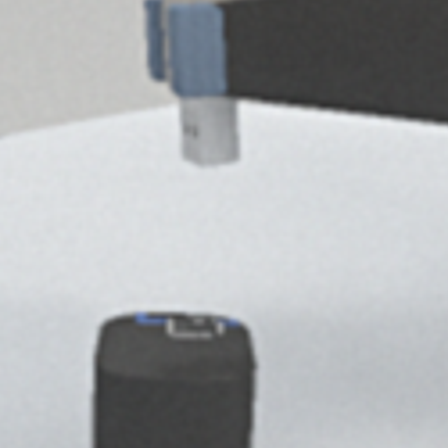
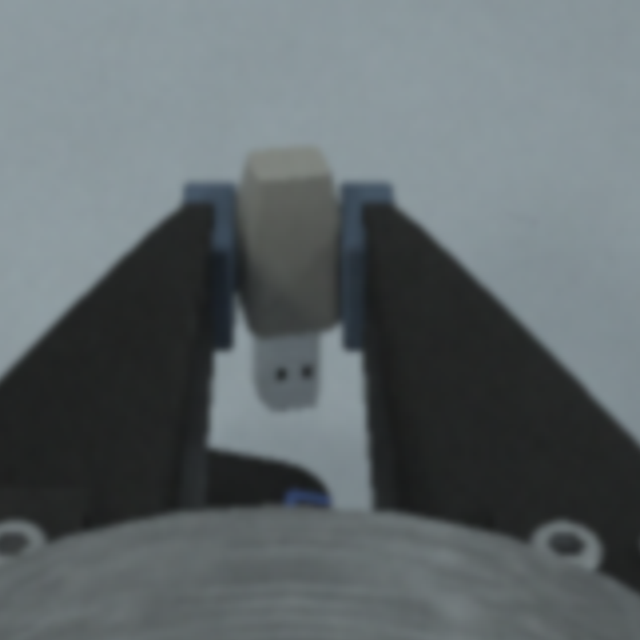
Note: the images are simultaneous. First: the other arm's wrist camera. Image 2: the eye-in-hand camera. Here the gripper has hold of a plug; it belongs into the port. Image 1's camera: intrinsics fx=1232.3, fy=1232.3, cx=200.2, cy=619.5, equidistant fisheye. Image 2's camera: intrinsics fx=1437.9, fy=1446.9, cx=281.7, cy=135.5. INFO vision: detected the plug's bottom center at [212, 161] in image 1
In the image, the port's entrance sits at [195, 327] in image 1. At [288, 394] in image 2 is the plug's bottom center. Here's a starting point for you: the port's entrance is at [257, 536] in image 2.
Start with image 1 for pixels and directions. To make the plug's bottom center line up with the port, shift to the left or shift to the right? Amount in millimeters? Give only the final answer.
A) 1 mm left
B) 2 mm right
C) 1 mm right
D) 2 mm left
D

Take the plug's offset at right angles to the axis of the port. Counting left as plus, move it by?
2 mm

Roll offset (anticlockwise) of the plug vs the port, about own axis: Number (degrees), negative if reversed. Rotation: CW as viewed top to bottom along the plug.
23

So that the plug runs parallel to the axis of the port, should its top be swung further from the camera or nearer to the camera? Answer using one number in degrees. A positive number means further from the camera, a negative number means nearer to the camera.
4

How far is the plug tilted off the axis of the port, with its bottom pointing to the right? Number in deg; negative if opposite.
5

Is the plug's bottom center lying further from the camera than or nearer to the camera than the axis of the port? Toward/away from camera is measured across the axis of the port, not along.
Further

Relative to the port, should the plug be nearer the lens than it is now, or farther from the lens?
Nearer
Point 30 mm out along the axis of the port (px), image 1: [202, 149]
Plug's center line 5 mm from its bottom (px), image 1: [211, 131]
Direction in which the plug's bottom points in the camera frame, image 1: [0.05, 0.83, 0.55]
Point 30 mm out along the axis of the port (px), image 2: [266, 367]
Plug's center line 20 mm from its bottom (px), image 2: [288, 258]
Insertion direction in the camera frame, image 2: [-0.05, 0.86, 0.50]
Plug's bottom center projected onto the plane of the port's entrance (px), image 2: [278, 549]
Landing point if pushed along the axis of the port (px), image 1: [206, 322]
